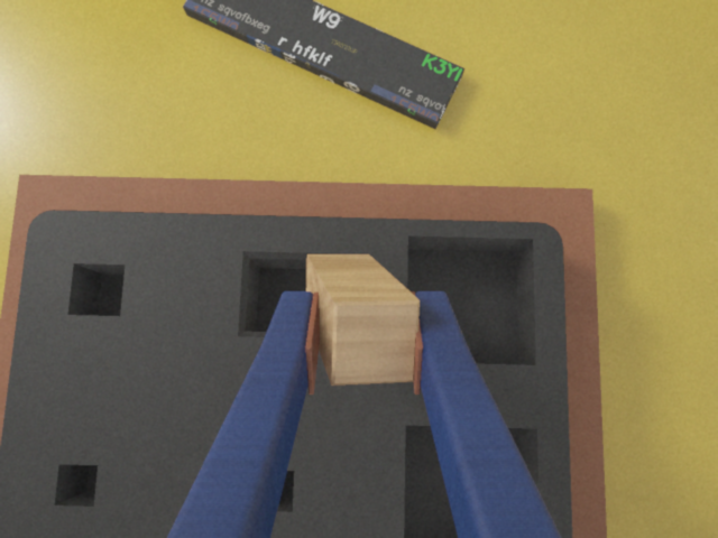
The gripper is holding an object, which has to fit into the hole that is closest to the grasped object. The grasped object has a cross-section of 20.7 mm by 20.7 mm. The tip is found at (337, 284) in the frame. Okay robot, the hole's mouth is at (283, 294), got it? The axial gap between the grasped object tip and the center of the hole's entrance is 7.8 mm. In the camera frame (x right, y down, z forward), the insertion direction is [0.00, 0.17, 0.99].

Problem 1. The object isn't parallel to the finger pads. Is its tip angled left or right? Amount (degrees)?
Left, 12°

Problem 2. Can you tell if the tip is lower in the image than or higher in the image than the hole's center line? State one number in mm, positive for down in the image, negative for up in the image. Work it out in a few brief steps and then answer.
Tip at (337, 284), hole at (283, 294)
Gap along the axis ≈ 7.8 mm
Pushed straight in, it lands at (338, 287)
Its miss has a component of 6.8 px up in the image
Scale that way ≈ 2.84 px/mm
Offset = 6.8 / 2.84 = 2.4 mm
So: -2.4

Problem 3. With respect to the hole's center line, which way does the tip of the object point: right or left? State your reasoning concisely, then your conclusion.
Tip at (337, 284)
50 mm back along its center line: (368, 331)
If it were straight, that would be at (328, 255)
The difference has a component of 39.9 px right
At about 3.97 px/mm, that's 39.9 / 3.97 = 10.1 mm
Its back end leans asin(10.1 / 50) = 12° that way, so its tip points left
So: Left

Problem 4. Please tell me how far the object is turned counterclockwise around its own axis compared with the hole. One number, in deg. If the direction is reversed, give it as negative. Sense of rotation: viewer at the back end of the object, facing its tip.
1

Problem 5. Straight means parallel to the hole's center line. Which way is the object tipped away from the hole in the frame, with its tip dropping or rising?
rising

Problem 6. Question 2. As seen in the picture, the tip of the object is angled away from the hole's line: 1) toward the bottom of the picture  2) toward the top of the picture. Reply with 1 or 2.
2

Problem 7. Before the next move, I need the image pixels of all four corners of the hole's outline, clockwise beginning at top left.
(248, 256), (322, 258), (319, 332), (243, 330)

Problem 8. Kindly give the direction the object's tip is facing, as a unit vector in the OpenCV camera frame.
[-0.20, -0.22, 0.96]
